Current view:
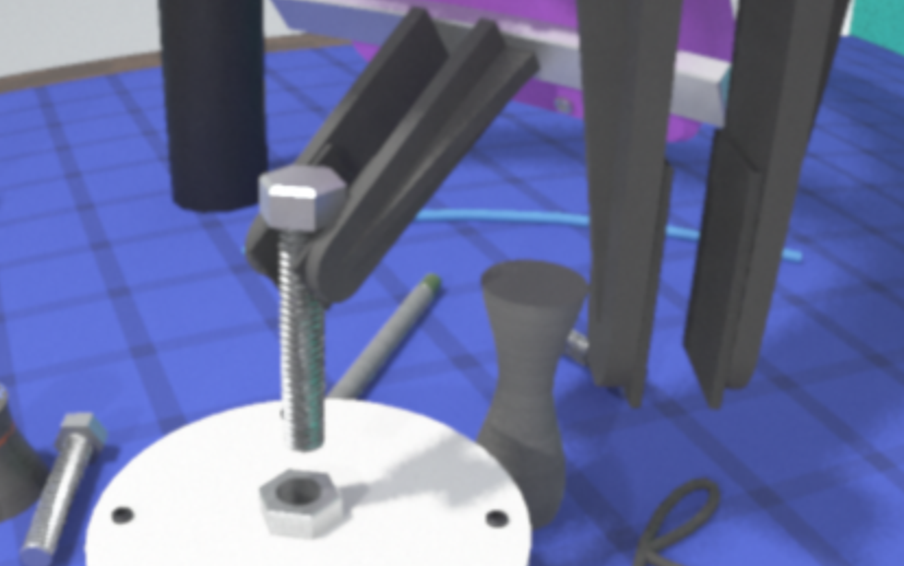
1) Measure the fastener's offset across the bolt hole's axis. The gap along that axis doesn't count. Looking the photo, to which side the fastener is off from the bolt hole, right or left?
Right
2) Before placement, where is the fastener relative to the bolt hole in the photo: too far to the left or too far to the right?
It's too far to the right.
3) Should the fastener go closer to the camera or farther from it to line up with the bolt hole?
Closer
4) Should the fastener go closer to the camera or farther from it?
Closer
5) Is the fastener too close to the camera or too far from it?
Too far
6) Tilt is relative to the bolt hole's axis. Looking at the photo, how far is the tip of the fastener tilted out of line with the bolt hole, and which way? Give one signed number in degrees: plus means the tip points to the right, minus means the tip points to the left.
-2°
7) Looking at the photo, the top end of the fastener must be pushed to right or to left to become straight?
left
